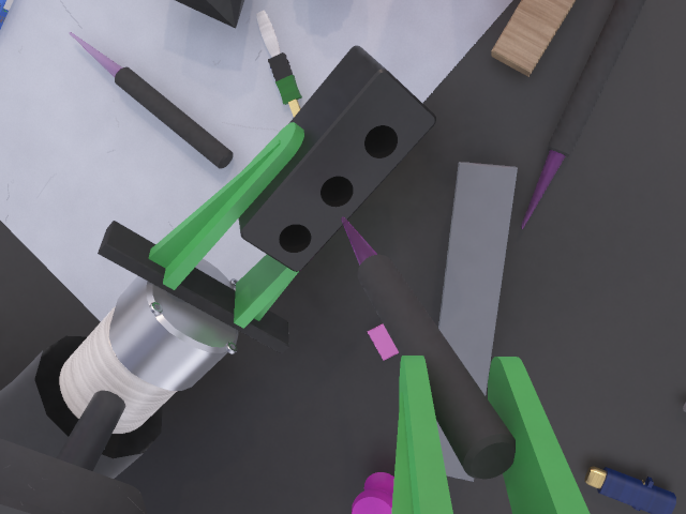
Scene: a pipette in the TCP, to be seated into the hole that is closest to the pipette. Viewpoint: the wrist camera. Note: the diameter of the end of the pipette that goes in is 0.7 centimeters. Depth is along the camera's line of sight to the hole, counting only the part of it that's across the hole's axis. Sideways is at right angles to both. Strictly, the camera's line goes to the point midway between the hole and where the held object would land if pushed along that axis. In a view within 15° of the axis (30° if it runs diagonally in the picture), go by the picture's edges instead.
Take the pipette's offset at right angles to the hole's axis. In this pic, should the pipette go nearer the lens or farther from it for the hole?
Nearer
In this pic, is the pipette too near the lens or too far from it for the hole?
Too far
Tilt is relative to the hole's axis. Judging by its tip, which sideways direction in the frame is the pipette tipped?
Left
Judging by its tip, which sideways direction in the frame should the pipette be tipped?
Right
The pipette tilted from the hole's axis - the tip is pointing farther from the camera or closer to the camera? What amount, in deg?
1 degree farther
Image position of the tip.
(343, 218)
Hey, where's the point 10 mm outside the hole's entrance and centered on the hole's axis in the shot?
(342, 204)
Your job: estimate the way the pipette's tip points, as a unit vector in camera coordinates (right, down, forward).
[-0.25, -0.45, 0.86]
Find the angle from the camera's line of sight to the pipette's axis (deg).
28
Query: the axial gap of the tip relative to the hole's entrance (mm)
10.1
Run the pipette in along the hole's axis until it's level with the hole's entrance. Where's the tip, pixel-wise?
(337, 205)
